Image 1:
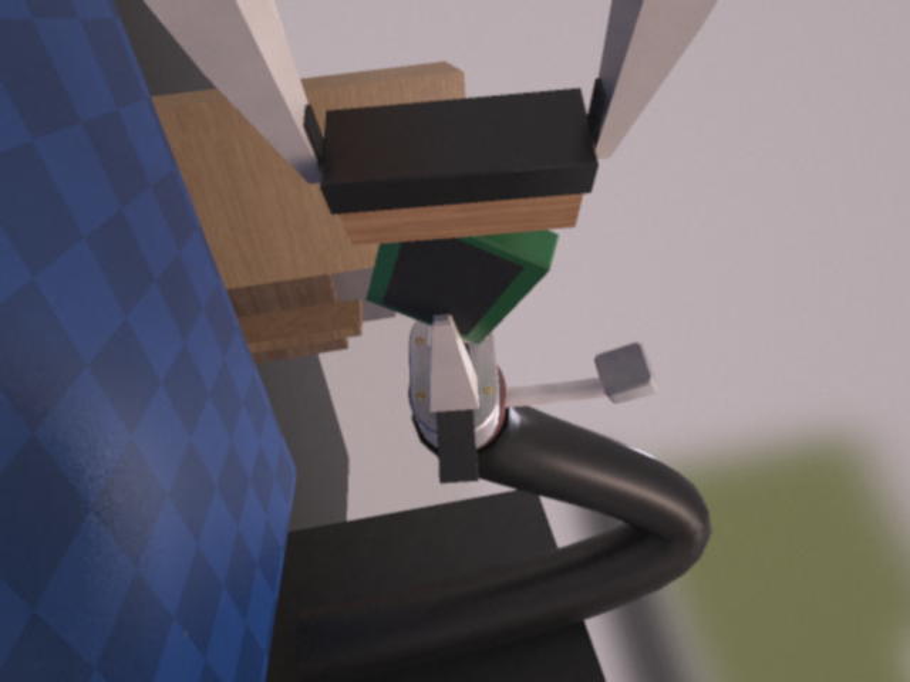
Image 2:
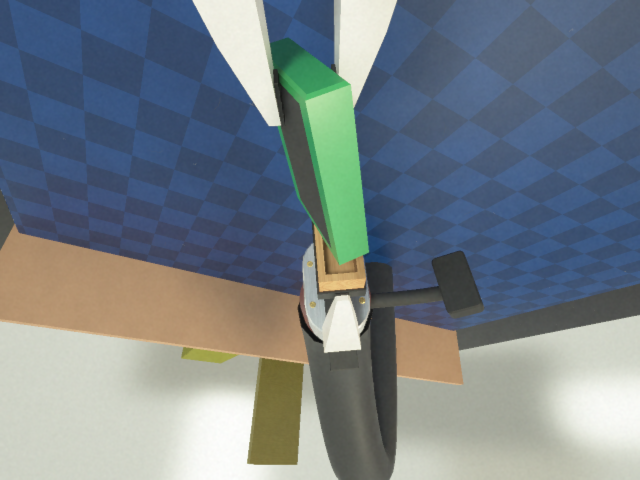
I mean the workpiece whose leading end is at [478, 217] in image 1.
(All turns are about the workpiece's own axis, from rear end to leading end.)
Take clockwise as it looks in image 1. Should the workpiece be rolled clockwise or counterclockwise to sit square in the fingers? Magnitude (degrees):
Counterclockwise, 19°
